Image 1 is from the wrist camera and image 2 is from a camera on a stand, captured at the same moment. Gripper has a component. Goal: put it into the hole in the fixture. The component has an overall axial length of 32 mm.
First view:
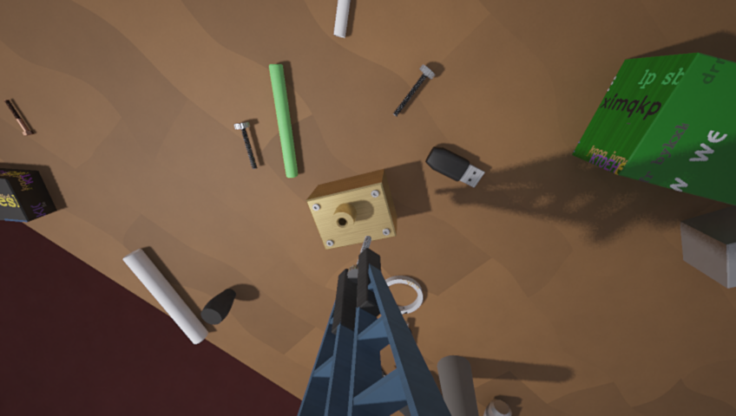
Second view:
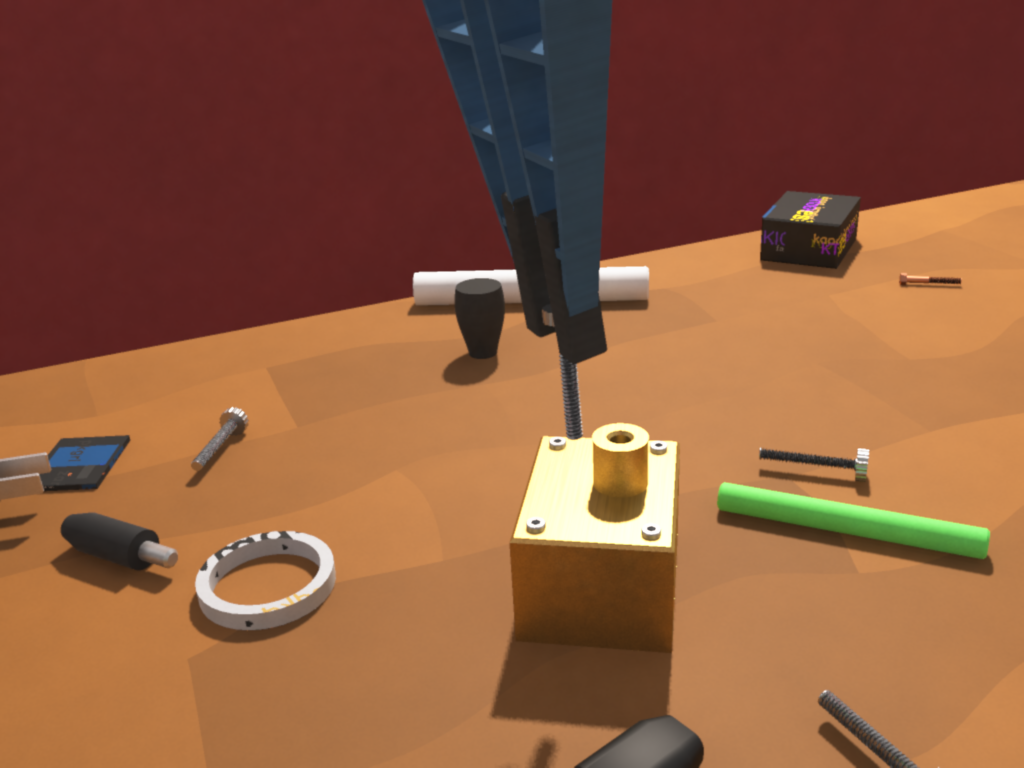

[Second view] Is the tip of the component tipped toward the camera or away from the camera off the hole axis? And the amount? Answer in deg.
toward, 5°
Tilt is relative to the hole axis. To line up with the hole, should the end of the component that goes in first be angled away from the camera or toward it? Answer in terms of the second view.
away
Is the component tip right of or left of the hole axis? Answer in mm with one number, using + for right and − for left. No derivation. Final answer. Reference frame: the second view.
-10.9
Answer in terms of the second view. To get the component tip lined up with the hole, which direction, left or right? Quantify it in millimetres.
right, 10.9 mm
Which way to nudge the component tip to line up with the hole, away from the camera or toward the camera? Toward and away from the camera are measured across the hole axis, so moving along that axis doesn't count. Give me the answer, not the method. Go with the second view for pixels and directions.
away
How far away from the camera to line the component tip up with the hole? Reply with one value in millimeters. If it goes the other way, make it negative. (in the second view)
13.3
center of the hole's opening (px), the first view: (342, 222)
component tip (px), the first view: (368, 238)
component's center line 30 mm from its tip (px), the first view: (357, 274)
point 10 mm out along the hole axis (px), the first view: (338, 230)
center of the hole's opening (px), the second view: (620, 437)
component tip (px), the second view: (574, 437)
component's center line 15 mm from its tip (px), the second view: (569, 376)
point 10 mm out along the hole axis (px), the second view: (620, 401)
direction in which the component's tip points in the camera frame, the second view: [0.10, 0.93, 0.35]
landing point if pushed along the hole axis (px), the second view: (575, 465)
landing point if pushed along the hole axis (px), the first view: (369, 231)
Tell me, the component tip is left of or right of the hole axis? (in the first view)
right
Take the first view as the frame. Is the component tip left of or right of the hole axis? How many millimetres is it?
right, 17.1 mm
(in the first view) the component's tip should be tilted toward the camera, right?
no
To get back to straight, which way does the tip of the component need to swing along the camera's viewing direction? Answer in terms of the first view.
Away from the camera
